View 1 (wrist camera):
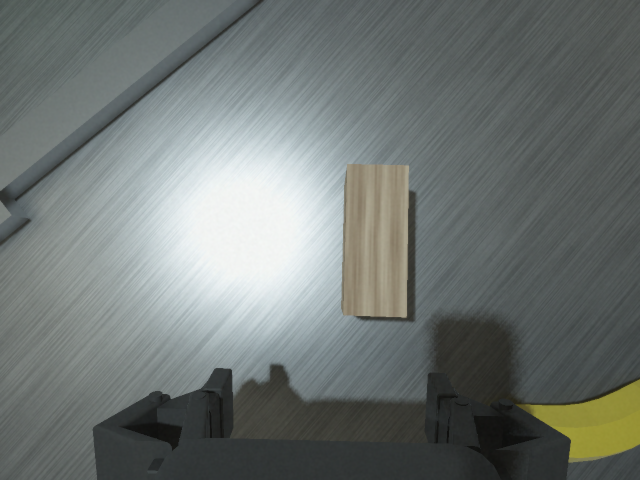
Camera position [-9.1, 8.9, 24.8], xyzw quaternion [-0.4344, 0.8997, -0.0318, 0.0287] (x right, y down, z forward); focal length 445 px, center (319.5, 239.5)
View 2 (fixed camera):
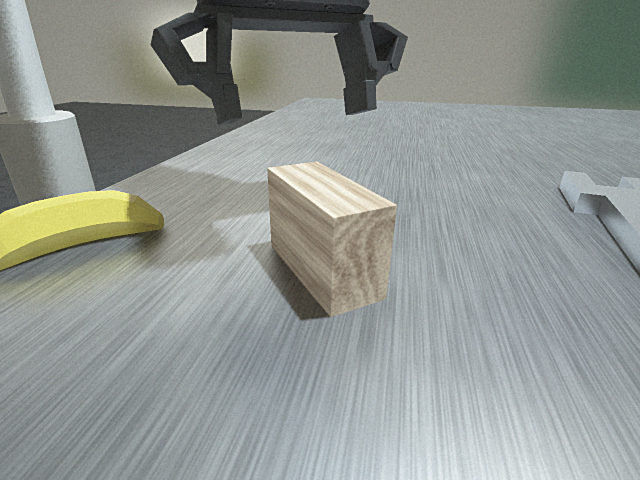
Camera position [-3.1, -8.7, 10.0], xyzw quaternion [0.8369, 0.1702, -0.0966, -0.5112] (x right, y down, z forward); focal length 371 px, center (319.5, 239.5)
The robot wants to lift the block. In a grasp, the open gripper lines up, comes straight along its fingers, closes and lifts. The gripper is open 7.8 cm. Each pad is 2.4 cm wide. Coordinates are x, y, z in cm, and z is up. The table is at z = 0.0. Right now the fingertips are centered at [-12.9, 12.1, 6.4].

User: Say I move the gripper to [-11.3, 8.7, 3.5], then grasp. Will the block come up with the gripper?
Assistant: Yes

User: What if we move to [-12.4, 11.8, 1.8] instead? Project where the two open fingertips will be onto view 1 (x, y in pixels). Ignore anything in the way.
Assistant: [252, 361] and [405, 364]

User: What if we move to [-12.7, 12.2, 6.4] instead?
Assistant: [228, 395] and [421, 400]
